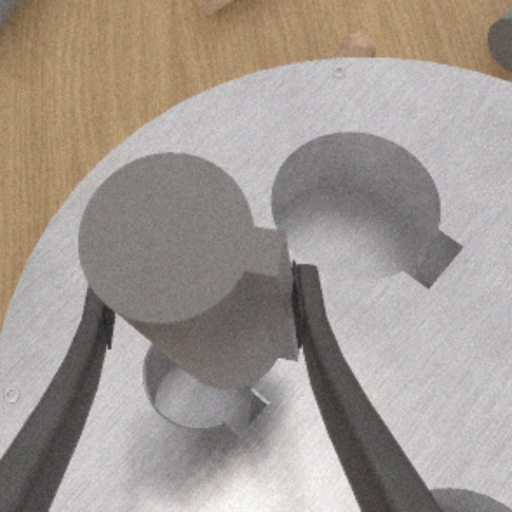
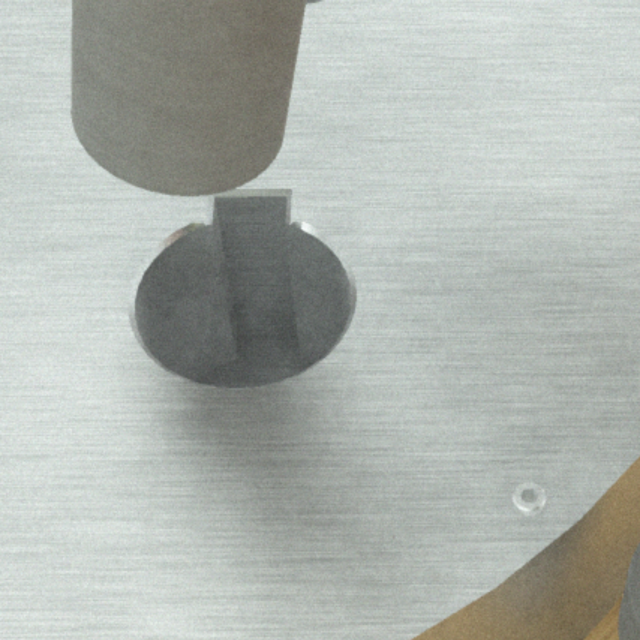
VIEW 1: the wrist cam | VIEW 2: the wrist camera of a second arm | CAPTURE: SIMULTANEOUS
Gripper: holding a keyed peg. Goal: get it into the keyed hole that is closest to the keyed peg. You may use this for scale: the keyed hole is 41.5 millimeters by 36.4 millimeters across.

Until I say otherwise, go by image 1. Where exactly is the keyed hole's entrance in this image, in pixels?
x=200, y=371

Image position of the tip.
x=228, y=333

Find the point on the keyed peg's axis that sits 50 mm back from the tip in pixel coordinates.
x=201, y=292

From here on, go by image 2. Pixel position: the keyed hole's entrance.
x=242, y=296

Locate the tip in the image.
x=179, y=116

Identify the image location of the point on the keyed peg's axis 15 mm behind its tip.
x=185, y=41

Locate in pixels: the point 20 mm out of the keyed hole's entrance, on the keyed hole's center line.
x=229, y=216

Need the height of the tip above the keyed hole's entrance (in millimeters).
35.2 mm

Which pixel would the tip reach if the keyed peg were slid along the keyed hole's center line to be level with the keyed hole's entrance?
x=207, y=267

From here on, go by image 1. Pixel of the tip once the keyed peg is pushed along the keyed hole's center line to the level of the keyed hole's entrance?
x=227, y=370

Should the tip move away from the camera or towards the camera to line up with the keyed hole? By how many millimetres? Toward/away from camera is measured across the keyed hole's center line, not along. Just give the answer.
Towards, 0.1 mm

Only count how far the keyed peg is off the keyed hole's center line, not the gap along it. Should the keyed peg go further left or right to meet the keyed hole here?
left

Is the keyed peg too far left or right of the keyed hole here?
right

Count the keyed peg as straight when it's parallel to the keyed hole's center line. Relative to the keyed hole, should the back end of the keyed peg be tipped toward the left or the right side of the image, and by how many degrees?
Toward the right side, 8 degrees

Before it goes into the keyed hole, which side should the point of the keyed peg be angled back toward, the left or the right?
It should be angled back toward the left.

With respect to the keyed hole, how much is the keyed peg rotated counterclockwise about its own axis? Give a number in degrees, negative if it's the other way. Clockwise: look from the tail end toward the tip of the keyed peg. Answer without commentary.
29

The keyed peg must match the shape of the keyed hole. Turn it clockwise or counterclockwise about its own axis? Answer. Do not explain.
Clockwise

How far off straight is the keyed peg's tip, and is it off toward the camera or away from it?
8°, away from the camera

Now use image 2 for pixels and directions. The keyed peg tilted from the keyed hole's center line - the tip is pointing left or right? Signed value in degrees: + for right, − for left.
-11

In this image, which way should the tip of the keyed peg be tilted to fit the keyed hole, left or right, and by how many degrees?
Right, 11 degrees
